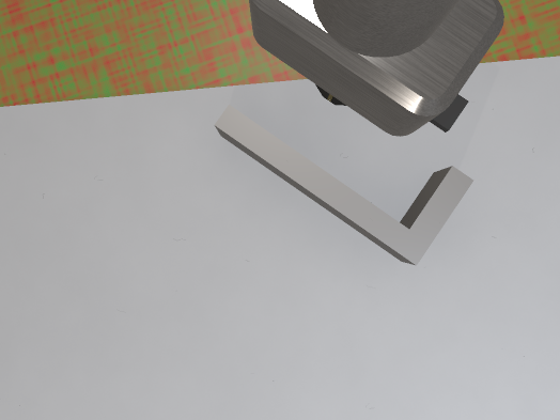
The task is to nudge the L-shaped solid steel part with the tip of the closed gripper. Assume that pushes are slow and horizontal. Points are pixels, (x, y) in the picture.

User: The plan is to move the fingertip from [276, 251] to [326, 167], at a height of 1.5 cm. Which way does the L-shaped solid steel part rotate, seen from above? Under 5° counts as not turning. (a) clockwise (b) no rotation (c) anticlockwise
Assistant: a

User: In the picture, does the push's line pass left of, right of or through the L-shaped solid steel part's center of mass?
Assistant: Left of it

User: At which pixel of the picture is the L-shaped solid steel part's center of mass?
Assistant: [346, 191]

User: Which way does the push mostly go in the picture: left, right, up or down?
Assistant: up
